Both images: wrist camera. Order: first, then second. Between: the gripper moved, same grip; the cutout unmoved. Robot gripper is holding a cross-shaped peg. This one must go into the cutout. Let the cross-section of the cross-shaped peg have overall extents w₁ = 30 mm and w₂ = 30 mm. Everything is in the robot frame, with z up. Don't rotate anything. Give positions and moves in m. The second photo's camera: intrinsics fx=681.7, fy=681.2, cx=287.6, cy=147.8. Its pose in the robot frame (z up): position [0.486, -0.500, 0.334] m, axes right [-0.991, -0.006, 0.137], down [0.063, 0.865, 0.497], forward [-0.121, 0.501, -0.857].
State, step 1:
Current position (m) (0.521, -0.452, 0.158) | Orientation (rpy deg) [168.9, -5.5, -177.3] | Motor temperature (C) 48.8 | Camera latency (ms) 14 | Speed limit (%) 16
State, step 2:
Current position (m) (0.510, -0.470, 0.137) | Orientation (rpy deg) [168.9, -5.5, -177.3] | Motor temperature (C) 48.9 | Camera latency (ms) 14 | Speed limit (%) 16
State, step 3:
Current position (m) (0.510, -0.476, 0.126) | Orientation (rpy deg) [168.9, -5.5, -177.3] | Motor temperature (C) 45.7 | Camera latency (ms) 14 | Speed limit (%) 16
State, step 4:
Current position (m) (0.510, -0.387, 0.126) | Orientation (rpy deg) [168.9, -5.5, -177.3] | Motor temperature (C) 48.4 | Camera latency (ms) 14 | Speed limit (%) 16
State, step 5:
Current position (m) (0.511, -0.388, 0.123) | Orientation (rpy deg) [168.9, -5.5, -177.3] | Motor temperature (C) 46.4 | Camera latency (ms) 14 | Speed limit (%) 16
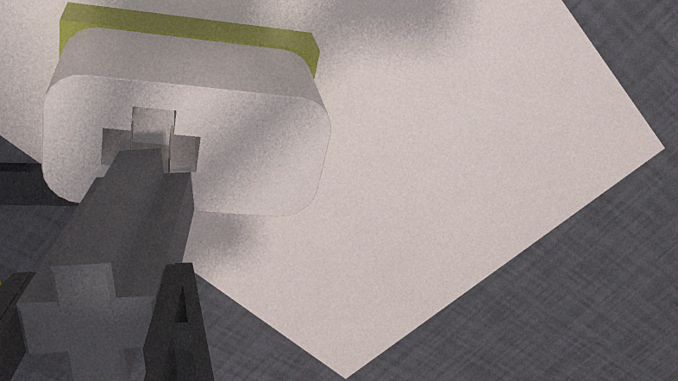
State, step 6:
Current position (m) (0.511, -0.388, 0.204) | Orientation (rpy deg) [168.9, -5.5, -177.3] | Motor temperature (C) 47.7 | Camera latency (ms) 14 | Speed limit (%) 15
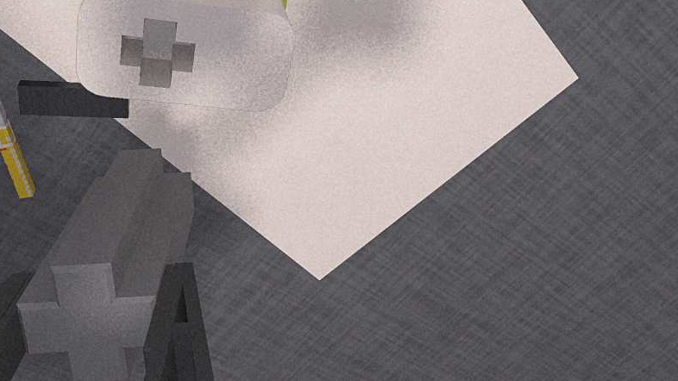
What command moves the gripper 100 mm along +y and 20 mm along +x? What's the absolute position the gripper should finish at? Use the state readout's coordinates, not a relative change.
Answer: (0.531, -0.288, 0.204)
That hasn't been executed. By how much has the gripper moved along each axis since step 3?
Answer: (0.001, 0.088, 0.078)
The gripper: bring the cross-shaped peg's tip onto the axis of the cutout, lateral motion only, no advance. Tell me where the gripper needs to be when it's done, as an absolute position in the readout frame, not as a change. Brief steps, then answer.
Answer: Now at (0.511, -0.388, 0.204)
Move by (-0.002, -0.013, 0.000)
x: 0.511 - 0.002 = 0.509
y: -0.388 - 0.013 = -0.401
z: 0.204 + 0.000 = 0.204
So: (0.509, -0.401, 0.204)
